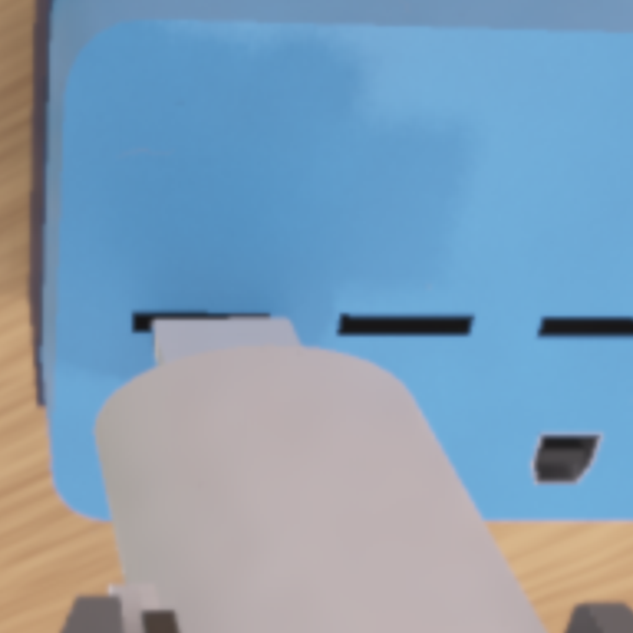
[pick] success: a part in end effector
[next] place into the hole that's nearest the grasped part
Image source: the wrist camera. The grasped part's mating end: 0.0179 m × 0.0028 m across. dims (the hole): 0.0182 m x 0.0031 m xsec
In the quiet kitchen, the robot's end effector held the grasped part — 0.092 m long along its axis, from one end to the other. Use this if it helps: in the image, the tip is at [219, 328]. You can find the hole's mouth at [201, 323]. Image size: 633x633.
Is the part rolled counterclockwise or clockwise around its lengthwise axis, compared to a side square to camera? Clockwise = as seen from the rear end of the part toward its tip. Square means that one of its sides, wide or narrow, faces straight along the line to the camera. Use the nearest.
clockwise
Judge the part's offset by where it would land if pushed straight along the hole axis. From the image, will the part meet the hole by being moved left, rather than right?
Yes
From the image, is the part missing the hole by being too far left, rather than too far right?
No
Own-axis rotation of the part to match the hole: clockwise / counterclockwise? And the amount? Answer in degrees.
1 degree clockwise
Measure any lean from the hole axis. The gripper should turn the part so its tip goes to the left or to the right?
So the tip goes to the right.
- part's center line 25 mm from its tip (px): [257, 427]
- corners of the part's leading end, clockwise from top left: [155, 320], [284, 318], [282, 336], [153, 339]
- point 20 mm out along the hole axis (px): [223, 399]
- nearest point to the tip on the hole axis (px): [202, 329]
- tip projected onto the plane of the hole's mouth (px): [217, 322]
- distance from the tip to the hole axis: 2.1 mm
